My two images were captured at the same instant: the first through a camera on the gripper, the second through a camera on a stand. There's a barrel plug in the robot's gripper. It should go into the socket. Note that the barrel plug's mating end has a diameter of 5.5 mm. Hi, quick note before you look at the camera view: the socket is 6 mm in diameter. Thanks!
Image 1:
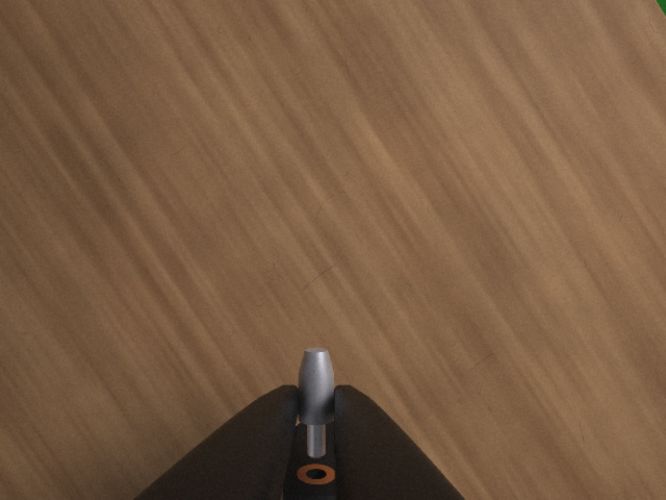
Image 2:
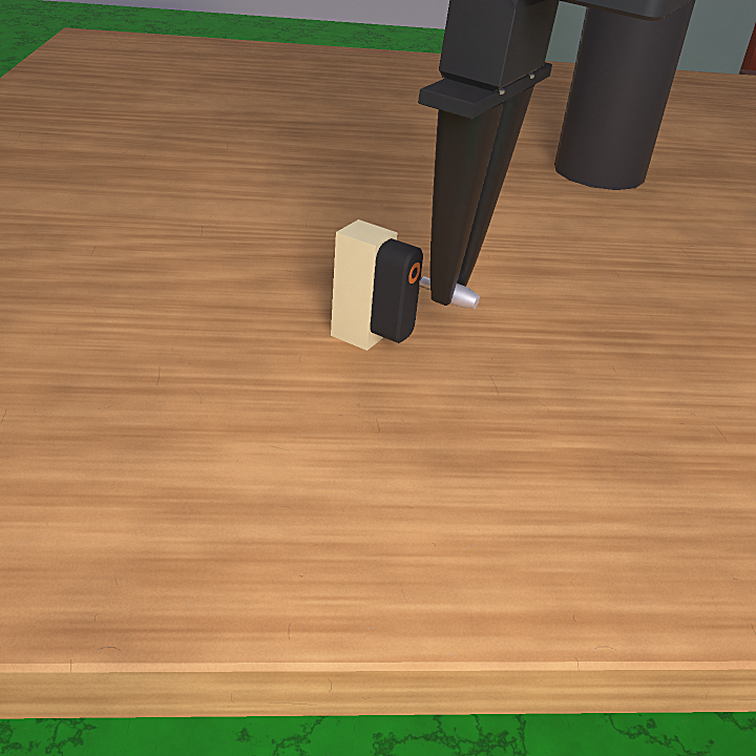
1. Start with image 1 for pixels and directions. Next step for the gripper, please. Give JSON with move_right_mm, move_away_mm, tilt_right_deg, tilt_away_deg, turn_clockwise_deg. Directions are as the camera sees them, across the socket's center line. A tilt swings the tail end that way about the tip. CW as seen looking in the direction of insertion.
{"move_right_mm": 0.2, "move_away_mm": -3.2, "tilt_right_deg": 2, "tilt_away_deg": -3, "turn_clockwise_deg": 0}
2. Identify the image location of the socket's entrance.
[316, 474]
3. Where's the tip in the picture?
[316, 455]
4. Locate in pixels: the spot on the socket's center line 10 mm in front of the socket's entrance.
[317, 440]
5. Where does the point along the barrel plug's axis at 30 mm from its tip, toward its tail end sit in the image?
[316, 354]
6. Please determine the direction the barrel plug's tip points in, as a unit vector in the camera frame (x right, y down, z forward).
[0.00, 1.00, 0.00]
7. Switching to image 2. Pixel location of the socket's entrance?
[414, 273]
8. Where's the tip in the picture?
[420, 280]
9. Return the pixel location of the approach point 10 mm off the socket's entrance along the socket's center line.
[431, 279]
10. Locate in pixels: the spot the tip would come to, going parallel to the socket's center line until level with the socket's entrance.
[414, 278]
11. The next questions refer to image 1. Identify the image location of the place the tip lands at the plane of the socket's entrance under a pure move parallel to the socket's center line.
[315, 468]
